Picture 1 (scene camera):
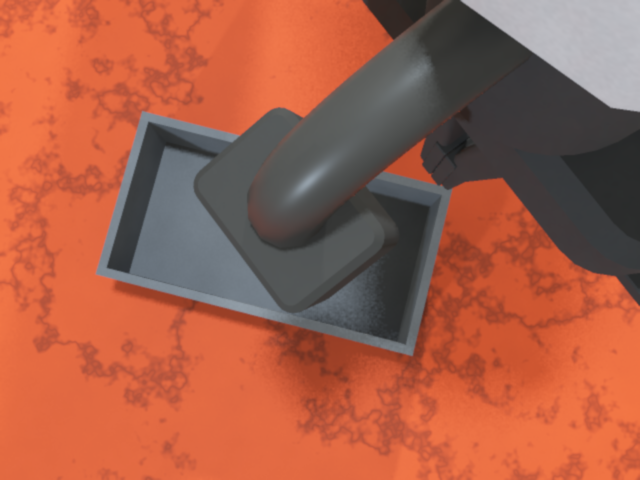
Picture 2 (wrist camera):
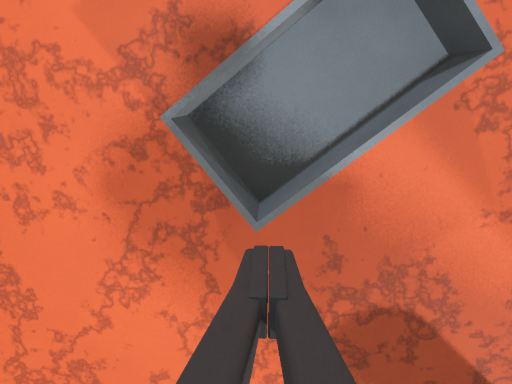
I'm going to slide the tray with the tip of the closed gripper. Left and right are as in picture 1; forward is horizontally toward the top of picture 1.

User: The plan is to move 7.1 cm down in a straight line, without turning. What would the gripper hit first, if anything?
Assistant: The tray
